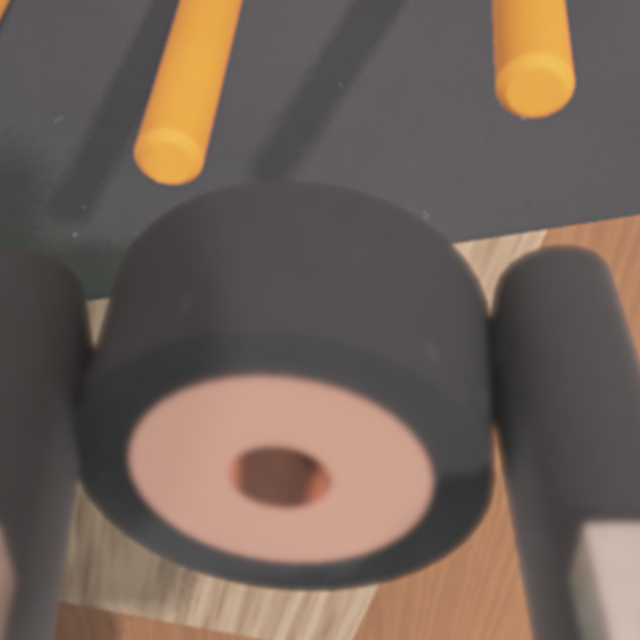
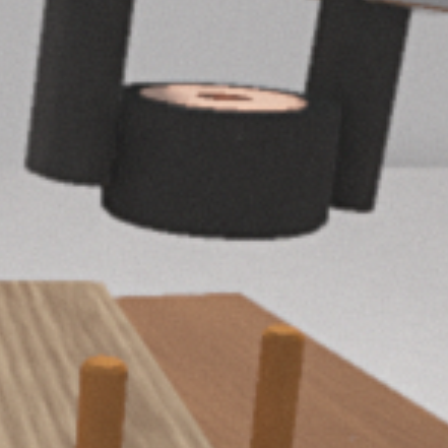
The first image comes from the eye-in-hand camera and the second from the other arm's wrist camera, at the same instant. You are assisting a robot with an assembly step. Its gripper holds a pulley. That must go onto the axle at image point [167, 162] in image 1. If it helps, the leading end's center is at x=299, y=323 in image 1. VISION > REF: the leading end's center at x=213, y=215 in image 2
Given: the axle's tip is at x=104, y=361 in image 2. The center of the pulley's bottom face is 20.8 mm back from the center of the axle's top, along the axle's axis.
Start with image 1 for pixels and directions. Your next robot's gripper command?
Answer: Shift the pulley 1.47 cm left and 0.27 cm farther from the camera. Then guide it straight on.

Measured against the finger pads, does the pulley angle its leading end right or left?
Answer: right
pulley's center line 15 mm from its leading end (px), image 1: x=281, y=463
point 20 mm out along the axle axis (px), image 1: x=128, y=304
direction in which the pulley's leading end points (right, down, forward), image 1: [0.11, -0.73, 0.67]
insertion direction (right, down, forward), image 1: [0.11, -0.73, 0.67]
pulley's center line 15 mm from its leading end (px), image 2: x=222, y=107
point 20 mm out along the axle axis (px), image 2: x=113, y=223
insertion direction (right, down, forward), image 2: [-0.06, 0.93, 0.35]
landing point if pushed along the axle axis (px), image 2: x=200, y=355
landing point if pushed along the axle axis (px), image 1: x=318, y=172
